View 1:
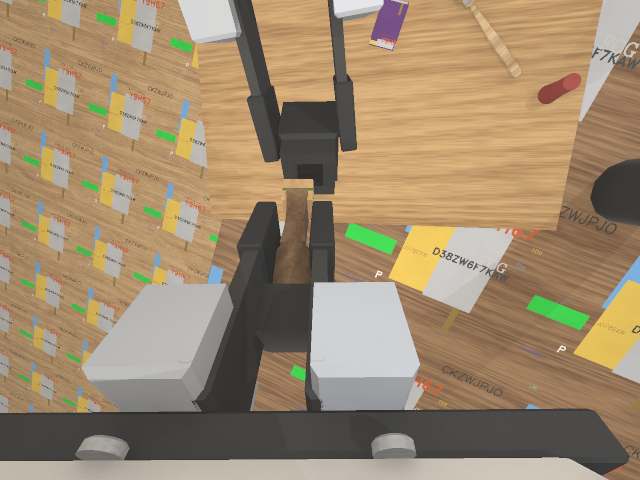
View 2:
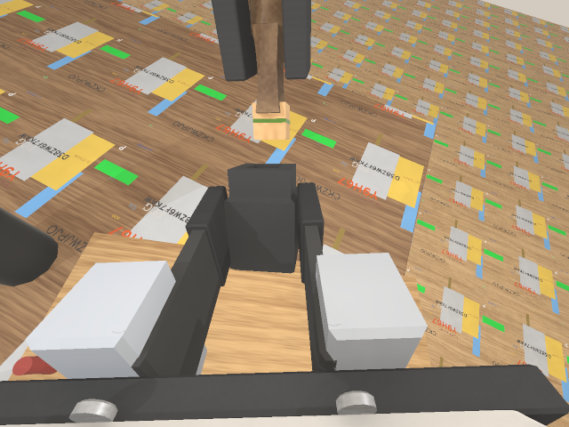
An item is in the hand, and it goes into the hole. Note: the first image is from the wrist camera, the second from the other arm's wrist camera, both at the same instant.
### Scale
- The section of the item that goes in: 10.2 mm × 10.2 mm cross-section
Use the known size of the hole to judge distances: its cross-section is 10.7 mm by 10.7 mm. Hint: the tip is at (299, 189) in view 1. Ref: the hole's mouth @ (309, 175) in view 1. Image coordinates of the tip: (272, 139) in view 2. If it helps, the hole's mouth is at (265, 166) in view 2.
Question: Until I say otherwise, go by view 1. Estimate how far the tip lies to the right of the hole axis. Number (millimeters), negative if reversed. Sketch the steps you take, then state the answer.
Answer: Tip at (299, 189), hole at (309, 175)
Gap along the axis ≈ 8.9 mm
Pushed straight in, it lands at (300, 173)
Its miss has a component of 8.5 px left
Scale that way ≈ 2.6 px/mm
Offset = 8.5 / 2.6 = 3.3 mm
Final answer: -3.3
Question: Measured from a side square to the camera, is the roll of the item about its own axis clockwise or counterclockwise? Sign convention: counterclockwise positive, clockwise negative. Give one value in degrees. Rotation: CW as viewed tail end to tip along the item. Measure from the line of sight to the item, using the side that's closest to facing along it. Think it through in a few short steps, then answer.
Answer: Across its tip, its midline runs from (286, 189) to (312, 189)
Square to the camera, that would run from (286, 187) to (312, 190)
So it's rolled about 7° counterclockwise
Final answer: 7
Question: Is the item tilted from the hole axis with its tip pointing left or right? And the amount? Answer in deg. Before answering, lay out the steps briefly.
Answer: Tip at (299, 189)
50 mm back along its center line: (289, 325)
If it were straight, that would be at (289, 325)
The difference has a component of 0.0 px left
At about 3.98 px/mm, that's 0.0 / 3.98 = 0.0 mm
Its tail end leans asin(0.0 / 50) = 0° that way
Final answer: 0 degrees
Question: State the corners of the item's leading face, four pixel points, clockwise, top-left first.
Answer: (284, 178), (312, 178), (313, 198), (287, 198)
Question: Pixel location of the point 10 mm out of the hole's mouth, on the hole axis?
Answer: (308, 193)
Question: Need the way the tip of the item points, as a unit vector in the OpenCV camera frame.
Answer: [-0.01, -0.81, 0.59]
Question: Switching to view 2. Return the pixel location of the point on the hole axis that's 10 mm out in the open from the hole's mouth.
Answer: (264, 136)
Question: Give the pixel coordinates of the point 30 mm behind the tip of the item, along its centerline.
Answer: (270, 31)
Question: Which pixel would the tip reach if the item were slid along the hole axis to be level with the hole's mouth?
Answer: (273, 166)
